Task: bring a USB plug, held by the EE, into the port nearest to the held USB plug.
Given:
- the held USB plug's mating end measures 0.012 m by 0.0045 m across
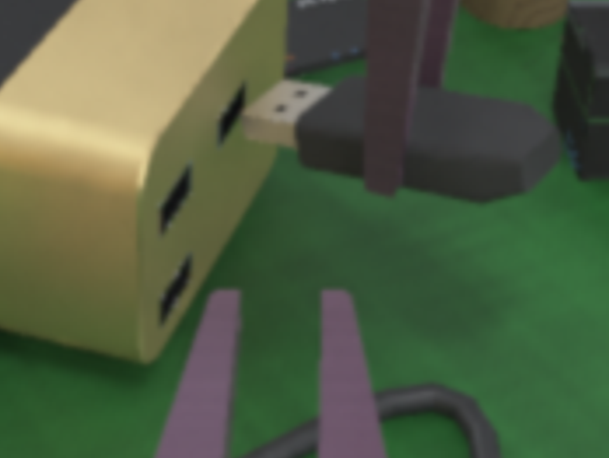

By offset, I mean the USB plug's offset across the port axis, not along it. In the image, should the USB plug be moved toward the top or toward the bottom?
Bottom
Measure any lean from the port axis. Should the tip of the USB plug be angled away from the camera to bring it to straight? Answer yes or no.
no
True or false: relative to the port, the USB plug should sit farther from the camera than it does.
False
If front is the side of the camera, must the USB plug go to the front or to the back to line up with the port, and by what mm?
To the front, 3.1 mm.
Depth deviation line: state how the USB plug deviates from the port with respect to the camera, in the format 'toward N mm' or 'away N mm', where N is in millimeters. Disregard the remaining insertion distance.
away 3.1 mm
